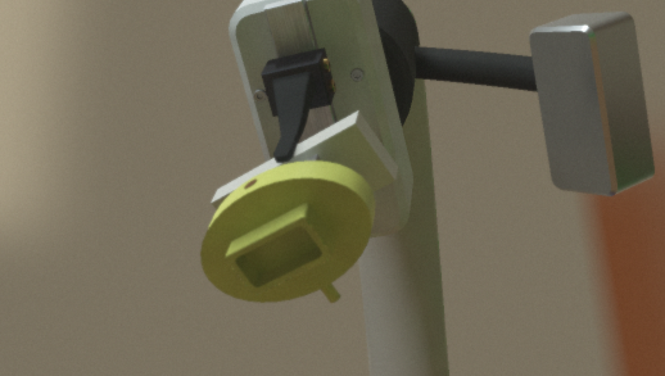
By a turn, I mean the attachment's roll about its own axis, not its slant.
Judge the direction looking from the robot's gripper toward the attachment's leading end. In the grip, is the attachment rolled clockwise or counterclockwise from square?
Clockwise

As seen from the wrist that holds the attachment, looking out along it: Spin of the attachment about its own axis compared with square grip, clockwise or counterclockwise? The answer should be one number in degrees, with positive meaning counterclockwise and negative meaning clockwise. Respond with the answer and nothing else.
-19.4

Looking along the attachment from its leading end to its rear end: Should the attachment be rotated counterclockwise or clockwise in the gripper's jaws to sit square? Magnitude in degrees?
Clockwise, 19.4 deg

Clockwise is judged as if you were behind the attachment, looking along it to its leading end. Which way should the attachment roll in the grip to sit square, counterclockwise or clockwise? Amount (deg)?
Counterclockwise, 19.4 deg
